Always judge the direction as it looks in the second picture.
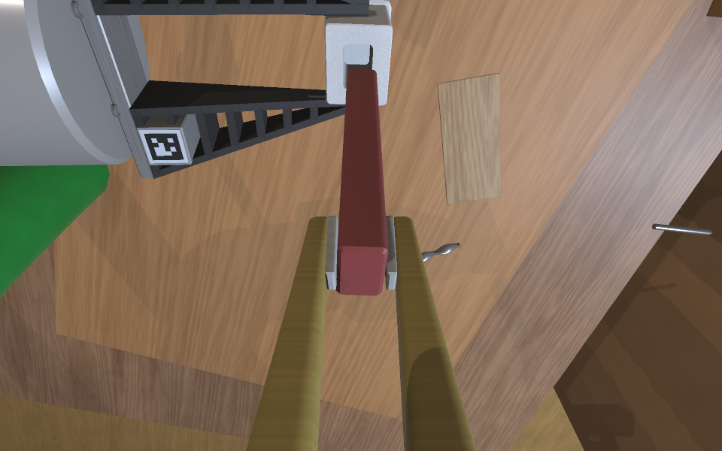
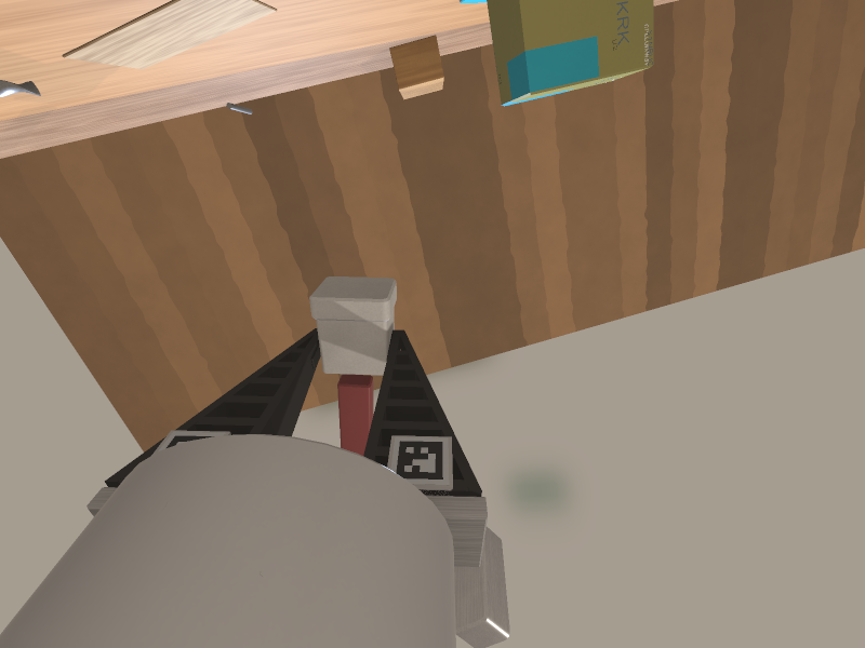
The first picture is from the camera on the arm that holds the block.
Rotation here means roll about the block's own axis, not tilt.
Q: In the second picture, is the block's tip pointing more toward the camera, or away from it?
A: toward
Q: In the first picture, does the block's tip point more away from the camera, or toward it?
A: away
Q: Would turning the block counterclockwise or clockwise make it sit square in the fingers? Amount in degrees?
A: clockwise, 3°
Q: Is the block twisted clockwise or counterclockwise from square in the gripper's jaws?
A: counterclockwise
